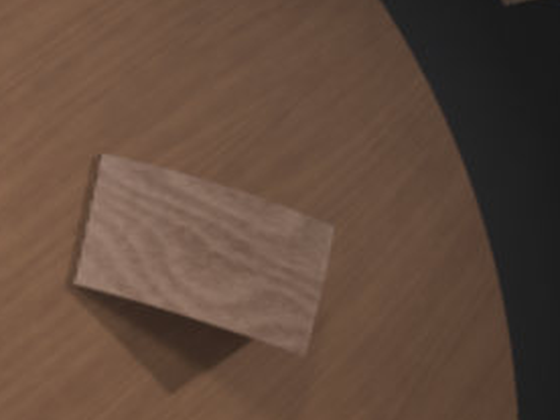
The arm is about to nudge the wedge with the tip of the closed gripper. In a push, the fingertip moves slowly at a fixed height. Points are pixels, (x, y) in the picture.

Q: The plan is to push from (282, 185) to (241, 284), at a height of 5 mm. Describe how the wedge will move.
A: It slides, and turns clockwise by about 35° (seen from above).
